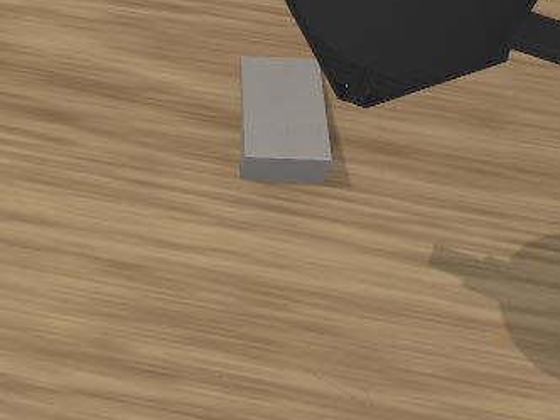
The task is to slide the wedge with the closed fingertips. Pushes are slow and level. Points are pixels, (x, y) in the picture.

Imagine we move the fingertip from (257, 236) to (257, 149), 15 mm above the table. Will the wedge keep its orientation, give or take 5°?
No.
